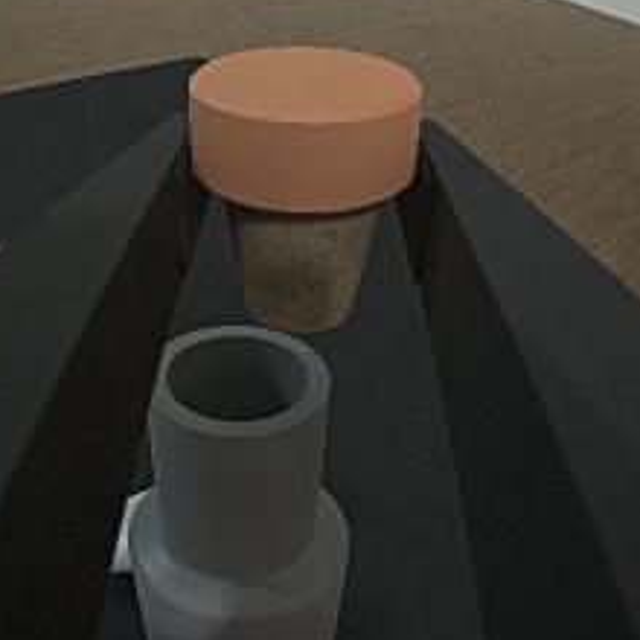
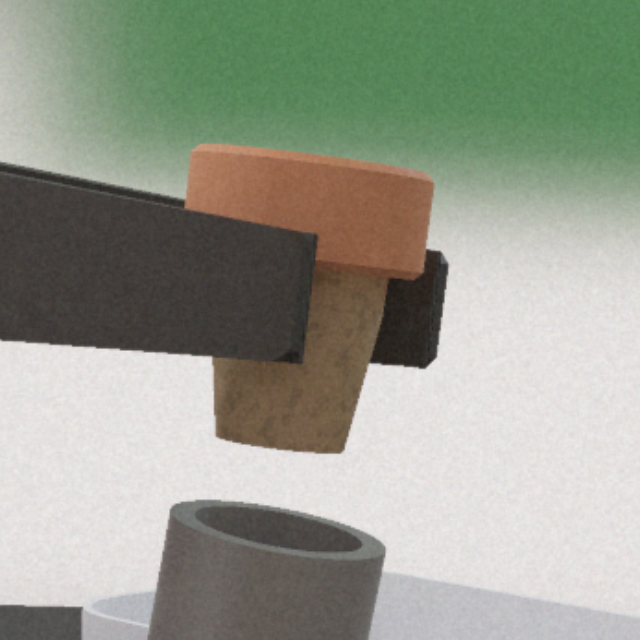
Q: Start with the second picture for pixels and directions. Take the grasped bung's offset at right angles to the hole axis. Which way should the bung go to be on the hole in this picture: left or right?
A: right

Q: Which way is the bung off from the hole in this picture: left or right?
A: left

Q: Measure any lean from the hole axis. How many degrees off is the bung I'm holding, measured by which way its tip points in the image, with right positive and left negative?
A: 4°

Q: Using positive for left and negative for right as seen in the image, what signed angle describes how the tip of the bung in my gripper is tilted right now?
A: -4°

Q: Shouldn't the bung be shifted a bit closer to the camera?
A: No

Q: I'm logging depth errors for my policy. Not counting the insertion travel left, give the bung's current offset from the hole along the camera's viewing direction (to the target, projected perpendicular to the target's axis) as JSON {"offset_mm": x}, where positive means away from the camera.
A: {"offset_mm": -9.5}

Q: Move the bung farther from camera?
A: Yes

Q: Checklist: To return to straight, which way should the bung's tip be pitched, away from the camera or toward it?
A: The tip should be pitched 4° away from the camera.
